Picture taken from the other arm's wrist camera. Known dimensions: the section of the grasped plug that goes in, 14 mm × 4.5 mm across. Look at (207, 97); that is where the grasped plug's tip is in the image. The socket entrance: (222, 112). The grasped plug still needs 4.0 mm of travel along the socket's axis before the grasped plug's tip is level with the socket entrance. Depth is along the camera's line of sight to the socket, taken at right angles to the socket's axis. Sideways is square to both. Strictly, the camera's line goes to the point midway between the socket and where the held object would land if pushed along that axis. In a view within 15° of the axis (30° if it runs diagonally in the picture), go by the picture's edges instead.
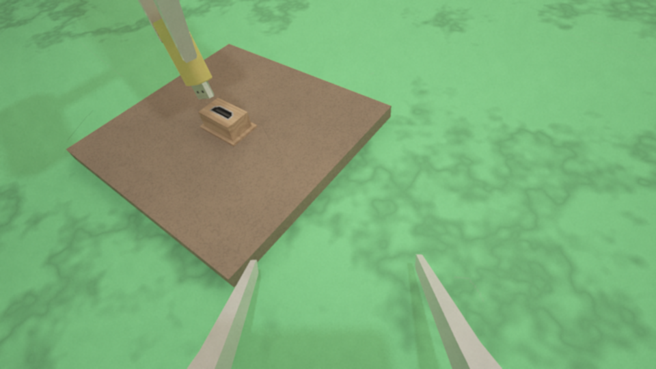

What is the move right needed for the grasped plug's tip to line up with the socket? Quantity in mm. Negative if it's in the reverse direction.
4.6
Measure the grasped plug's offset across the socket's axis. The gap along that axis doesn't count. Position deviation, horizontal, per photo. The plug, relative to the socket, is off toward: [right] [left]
Left
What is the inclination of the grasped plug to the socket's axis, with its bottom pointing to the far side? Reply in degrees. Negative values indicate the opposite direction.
-24
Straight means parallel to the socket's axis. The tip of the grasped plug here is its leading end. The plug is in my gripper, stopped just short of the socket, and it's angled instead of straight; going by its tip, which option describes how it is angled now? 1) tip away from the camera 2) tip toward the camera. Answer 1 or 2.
2
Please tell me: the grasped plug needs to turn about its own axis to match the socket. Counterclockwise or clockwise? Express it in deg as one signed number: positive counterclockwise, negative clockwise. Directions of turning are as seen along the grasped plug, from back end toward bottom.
1
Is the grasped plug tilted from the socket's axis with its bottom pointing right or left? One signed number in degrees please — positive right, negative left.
5
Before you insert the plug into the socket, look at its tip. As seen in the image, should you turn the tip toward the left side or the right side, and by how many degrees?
The left side, 5 degrees
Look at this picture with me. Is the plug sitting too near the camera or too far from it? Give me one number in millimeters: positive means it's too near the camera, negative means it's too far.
-11.6 mm
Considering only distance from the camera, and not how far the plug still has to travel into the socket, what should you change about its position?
Move it closer to the camera
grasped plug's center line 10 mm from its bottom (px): (198, 80)
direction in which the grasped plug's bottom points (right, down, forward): [0.33, 0.82, 0.48]
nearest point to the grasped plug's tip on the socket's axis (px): (220, 106)
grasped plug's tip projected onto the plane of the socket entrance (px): (209, 103)
